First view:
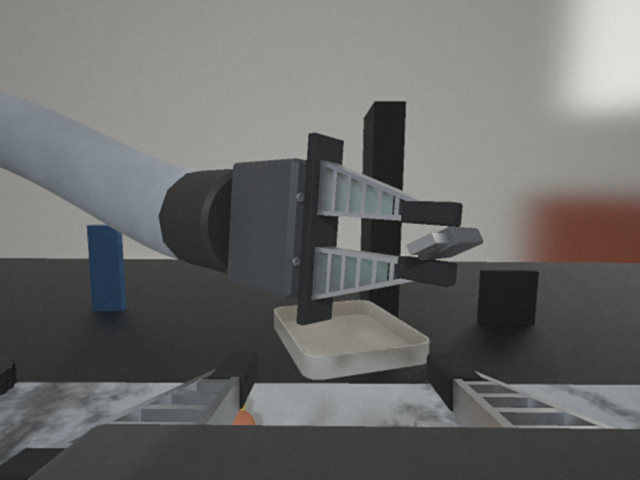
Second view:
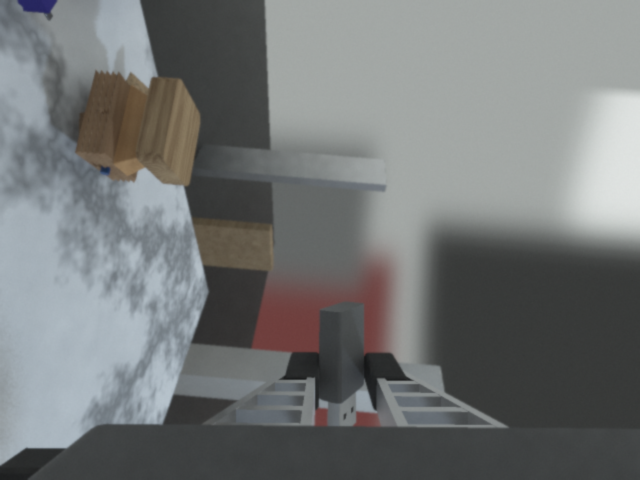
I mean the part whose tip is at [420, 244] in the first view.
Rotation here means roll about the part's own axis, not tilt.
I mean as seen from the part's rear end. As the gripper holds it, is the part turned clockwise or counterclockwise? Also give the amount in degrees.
29.7 deg clockwise

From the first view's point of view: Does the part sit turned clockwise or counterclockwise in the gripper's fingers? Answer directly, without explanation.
Counterclockwise

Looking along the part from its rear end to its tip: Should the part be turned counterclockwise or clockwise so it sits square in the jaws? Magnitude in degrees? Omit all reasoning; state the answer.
29.7 deg counterclockwise

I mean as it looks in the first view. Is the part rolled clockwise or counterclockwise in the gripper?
Counterclockwise
